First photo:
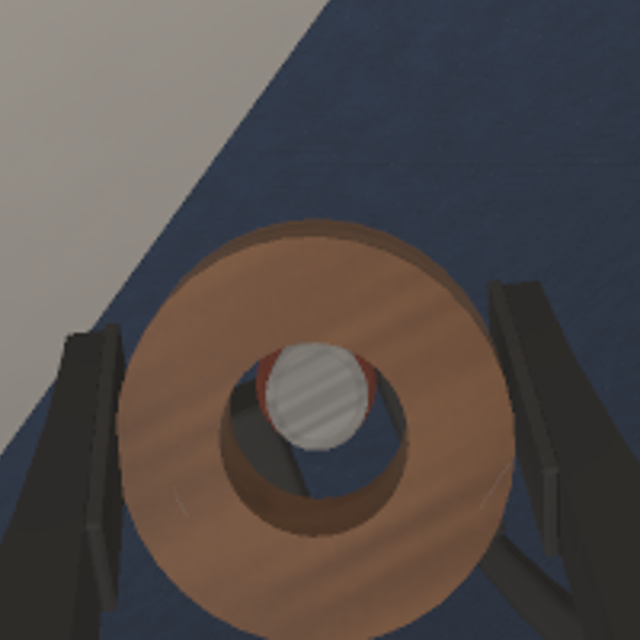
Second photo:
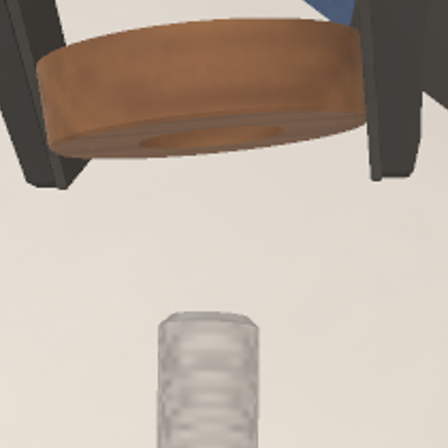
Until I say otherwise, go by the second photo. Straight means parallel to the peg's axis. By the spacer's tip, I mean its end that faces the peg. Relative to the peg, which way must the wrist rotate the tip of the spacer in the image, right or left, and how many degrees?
Left, 8 degrees
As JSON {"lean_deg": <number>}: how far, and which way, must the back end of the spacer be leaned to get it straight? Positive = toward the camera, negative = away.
{"lean_deg": -11}
